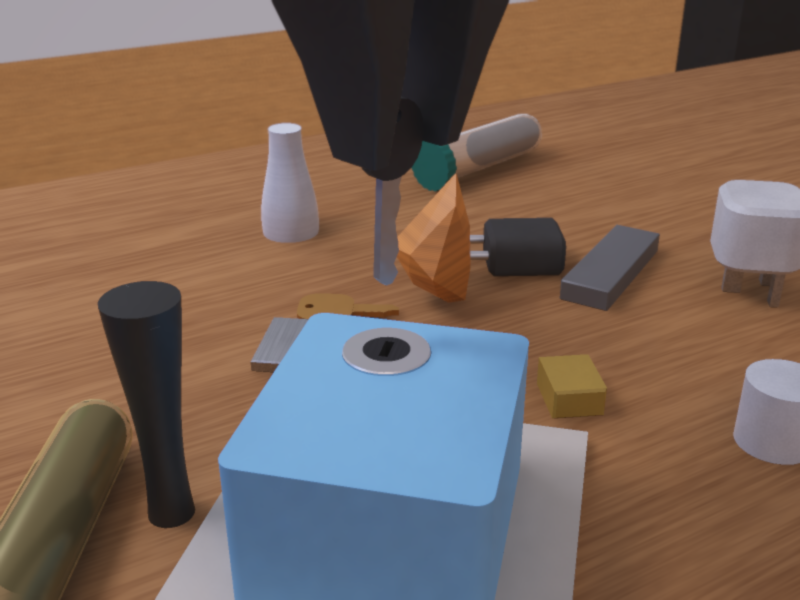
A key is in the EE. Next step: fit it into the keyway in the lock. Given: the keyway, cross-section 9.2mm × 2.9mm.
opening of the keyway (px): (386, 349)
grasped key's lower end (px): (386, 283)
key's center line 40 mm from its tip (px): (390, 156)
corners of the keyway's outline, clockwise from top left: (385, 341), (394, 342), (387, 357), (378, 356)
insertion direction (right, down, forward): [0.00, 0.88, 0.47]
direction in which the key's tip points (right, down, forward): [-0.04, 0.89, 0.45]
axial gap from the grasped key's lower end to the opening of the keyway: 19 mm
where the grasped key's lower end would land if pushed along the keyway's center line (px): (386, 337)

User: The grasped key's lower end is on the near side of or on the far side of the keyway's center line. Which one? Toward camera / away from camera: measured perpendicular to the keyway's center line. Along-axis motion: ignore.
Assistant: far side

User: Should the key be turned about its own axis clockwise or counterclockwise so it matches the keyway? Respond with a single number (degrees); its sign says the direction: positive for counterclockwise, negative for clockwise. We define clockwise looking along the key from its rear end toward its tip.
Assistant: 30

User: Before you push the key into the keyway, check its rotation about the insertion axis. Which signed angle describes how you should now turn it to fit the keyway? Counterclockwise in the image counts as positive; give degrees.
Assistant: +30°

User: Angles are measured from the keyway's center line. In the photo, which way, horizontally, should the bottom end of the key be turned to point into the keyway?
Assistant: Right
